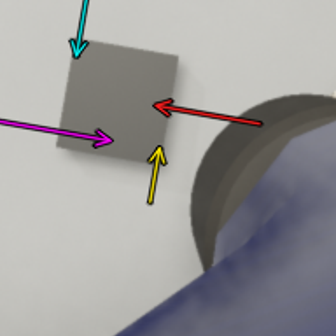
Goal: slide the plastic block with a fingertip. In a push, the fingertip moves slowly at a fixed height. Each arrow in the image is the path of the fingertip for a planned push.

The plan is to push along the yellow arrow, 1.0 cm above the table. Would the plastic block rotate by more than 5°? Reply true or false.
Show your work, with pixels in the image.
The push goes from (150, 202) to (159, 148).
In the image, it goes mostly up.
The center of mass is at (118, 99).
The push's line passes right of the center of mass.
Pushing up, right of the center of mass, turns it counterclockwise.
Answer: true
